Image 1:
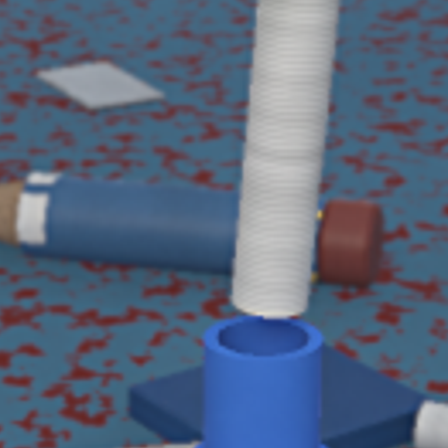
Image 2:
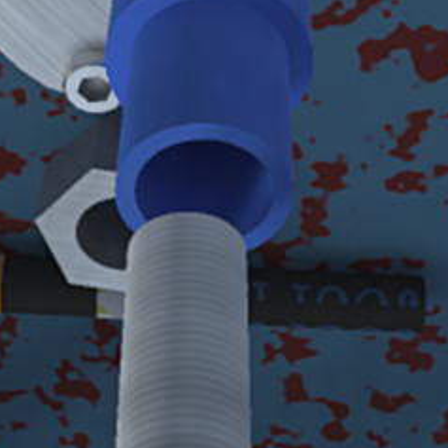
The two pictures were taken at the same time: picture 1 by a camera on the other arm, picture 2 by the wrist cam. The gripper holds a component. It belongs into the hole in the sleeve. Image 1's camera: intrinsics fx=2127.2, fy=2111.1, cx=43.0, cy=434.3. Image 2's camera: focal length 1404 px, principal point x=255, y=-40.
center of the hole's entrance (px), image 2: x=204, y=193
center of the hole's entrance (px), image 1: x=263, y=337
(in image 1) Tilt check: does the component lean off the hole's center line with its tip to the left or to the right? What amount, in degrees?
4° left
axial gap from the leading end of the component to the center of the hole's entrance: 4.8 mm
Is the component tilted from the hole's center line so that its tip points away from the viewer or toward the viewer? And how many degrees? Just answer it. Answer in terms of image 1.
1° away
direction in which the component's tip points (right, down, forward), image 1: [-0.04, 0.89, 0.45]
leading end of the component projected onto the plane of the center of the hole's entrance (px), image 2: x=189, y=205
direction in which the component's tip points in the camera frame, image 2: [-0.02, -0.60, 0.80]
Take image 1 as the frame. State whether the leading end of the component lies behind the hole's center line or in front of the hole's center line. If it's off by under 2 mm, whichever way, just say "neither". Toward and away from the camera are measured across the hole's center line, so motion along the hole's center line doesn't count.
neither
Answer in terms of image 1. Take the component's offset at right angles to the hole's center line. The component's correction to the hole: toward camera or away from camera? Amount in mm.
Away from camera, 1.5 mm.
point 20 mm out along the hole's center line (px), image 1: x=265, y=163
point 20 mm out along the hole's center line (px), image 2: x=196, y=422
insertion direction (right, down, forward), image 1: [0.03, 0.90, 0.44]
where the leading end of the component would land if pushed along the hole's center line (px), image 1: x=268, y=342
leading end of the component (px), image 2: x=187, y=253
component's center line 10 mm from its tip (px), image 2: x=185, y=374
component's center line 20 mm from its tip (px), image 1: x=286, y=124
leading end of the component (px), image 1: x=269, y=302
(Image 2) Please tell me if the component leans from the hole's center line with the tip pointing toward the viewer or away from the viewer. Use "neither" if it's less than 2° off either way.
toward
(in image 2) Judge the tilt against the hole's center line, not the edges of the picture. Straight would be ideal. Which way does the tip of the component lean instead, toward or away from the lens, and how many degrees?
Toward the lens, 4°
